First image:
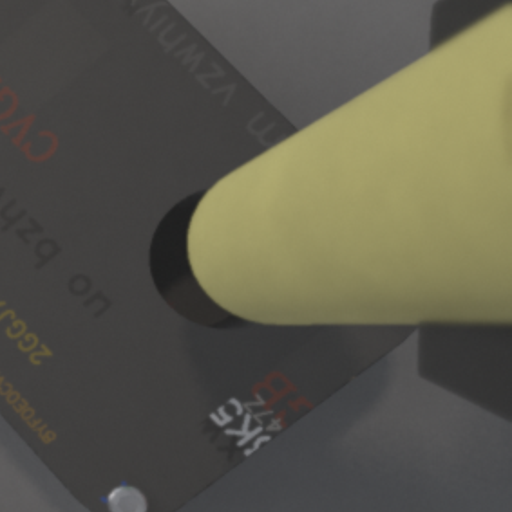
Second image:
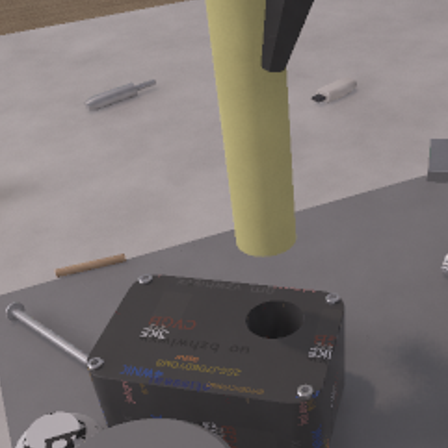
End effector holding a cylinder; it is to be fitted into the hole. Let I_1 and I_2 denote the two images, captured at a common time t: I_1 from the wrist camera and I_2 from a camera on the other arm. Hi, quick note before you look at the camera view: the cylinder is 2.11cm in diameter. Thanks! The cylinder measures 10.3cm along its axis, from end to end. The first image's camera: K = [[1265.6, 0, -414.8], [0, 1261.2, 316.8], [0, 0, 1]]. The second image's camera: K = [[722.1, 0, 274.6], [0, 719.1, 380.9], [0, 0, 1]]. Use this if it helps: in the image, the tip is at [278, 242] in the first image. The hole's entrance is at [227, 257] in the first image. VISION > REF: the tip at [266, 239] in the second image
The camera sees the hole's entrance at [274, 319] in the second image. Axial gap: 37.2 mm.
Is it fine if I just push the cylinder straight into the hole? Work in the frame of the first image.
Yes. It's lined up and straight, so push it straight in.
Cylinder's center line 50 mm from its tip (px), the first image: [404, 207]
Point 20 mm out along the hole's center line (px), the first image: [254, 250]
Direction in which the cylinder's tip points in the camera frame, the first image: [0.30, 0.01, 0.96]
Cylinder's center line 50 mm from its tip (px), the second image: [253, 99]
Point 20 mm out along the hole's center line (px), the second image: [271, 277]
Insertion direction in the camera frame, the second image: [0.07, 0.70, 0.71]
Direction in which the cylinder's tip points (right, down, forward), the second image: [0.07, 0.70, 0.71]
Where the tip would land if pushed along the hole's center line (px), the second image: [273, 319]
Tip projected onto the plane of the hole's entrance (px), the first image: [224, 256]
